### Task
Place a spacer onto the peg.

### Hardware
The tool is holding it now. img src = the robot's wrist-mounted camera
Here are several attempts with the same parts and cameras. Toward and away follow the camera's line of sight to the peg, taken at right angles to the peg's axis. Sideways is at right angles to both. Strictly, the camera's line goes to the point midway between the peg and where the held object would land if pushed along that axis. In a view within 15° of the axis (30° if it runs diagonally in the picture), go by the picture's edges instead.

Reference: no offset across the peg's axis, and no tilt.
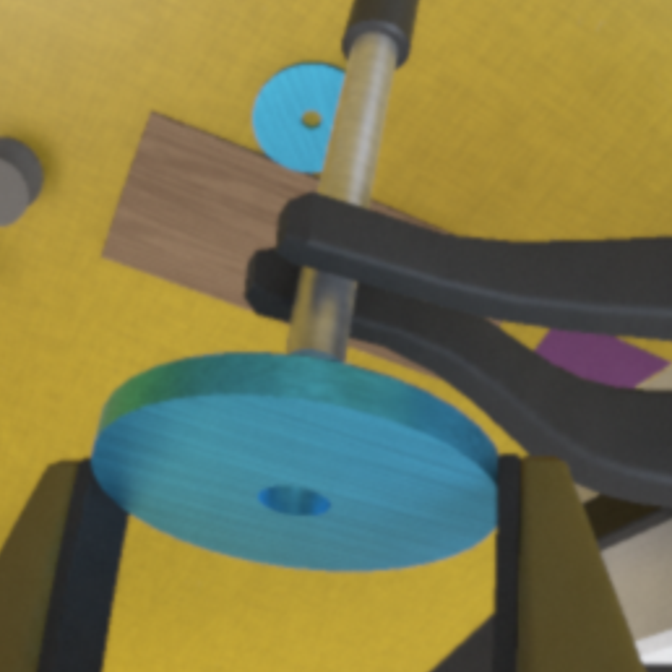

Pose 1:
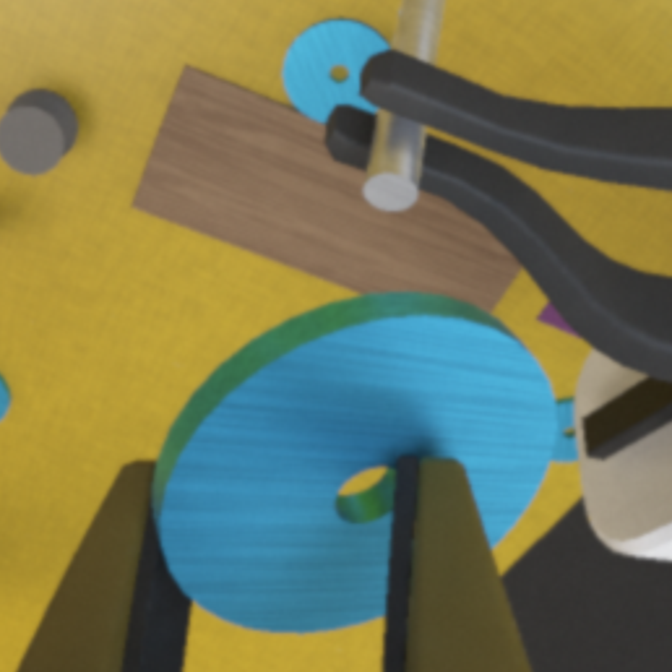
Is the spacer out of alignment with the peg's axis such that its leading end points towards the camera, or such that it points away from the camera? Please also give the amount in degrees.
away, 22°
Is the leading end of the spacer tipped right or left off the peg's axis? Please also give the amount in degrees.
left, 25°
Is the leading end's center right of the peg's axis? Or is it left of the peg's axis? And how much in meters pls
right, 0.0001 m
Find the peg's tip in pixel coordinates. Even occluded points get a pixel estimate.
(390, 192)
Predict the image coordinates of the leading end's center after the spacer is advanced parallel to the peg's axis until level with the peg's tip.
(391, 192)
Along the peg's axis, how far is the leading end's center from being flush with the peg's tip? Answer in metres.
0.0351 m

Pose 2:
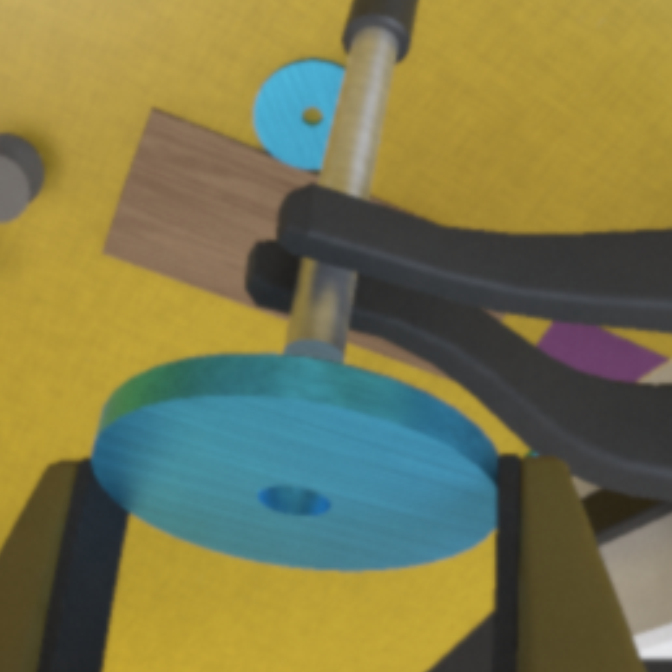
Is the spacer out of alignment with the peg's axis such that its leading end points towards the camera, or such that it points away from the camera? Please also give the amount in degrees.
0°
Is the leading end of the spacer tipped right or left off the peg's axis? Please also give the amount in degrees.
0°
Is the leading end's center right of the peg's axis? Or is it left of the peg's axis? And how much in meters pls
right, 0.0002 m
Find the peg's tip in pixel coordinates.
(313, 356)
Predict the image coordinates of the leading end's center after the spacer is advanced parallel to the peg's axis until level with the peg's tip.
(315, 357)
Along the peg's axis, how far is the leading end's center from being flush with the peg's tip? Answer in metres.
0.0120 m

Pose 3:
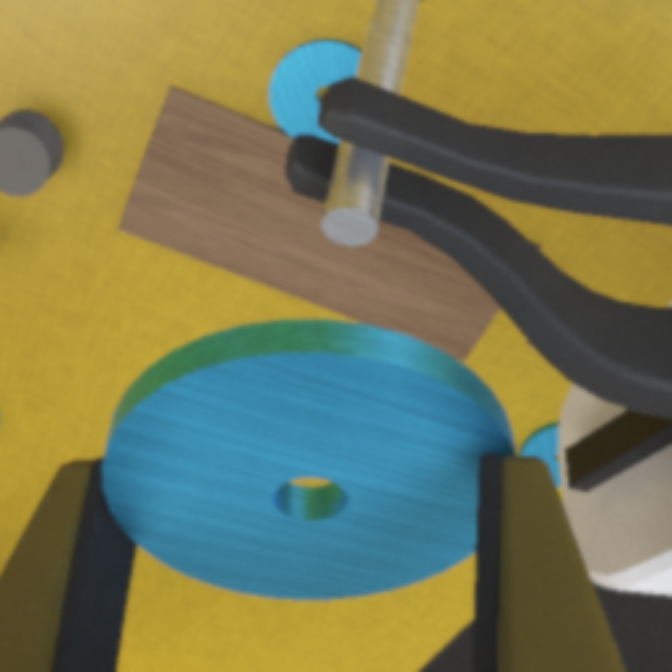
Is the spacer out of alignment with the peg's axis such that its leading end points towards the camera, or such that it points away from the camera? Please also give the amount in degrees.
away, 11°
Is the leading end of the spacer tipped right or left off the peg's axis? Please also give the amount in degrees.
left, 6°
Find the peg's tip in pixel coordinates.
(349, 227)
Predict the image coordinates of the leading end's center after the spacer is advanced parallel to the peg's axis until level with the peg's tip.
(347, 236)
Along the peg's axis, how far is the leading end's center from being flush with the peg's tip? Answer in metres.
0.0290 m

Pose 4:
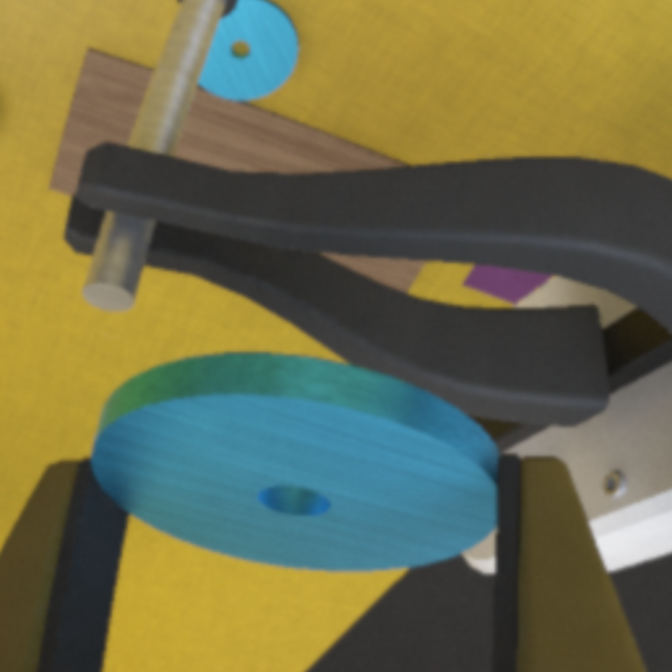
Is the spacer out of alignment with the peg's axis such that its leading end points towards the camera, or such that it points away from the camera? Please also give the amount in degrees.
away, 5°
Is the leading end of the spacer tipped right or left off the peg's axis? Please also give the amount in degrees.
right, 2°
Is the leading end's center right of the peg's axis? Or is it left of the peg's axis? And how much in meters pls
right, 0.0231 m
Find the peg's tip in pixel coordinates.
(108, 297)
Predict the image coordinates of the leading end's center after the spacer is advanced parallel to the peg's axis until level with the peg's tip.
(322, 282)
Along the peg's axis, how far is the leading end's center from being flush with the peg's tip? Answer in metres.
0.0202 m

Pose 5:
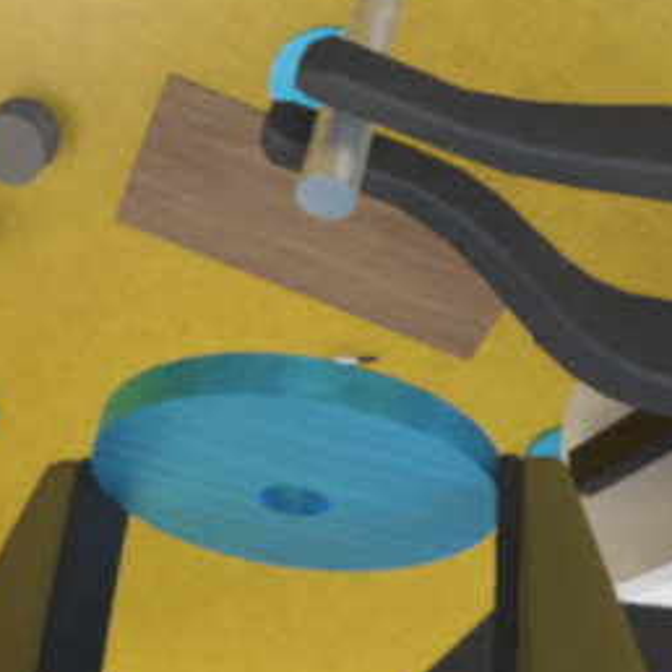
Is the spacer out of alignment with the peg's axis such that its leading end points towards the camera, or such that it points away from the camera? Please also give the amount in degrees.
towards, 1°
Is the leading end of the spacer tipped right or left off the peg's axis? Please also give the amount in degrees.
left, 1°
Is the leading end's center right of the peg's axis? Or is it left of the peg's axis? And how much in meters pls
right, 0.0027 m
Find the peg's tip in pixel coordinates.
(325, 197)
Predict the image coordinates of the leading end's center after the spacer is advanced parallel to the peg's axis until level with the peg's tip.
(336, 265)
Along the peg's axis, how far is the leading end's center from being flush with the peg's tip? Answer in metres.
0.0245 m

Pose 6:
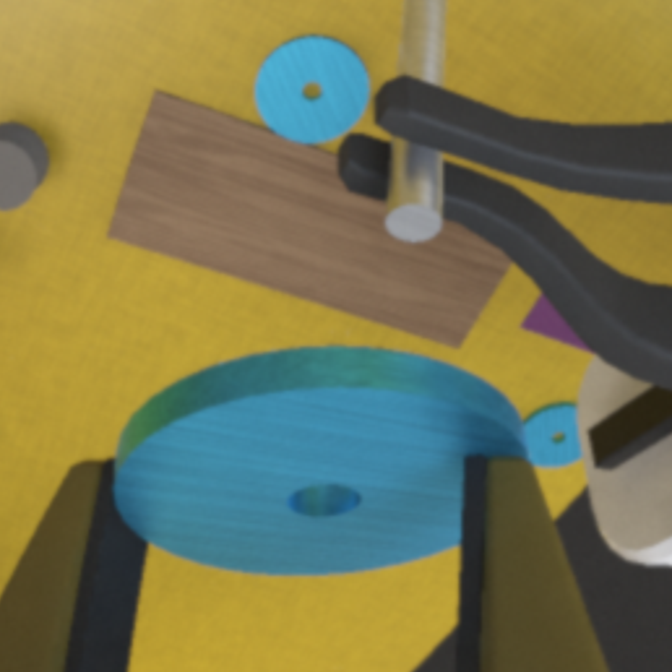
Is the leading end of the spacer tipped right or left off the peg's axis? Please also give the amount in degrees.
left, 6°
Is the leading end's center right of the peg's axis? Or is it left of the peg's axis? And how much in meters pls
left, 0.0083 m
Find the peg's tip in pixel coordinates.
(413, 223)
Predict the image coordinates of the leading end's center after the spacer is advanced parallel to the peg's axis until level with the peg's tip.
(340, 223)
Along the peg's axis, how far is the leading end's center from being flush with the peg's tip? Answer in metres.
0.0300 m

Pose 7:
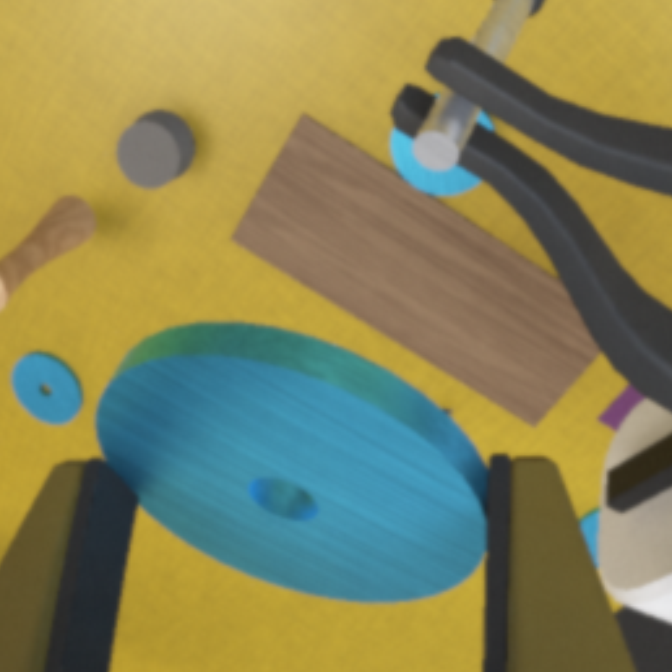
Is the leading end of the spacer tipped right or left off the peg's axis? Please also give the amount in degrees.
left, 1°
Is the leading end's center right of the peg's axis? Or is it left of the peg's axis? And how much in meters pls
right, 0.0007 m
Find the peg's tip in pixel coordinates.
(435, 151)
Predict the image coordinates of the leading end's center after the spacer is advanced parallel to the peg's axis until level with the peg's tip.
(435, 161)
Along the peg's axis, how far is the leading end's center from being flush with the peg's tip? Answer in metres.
0.0505 m
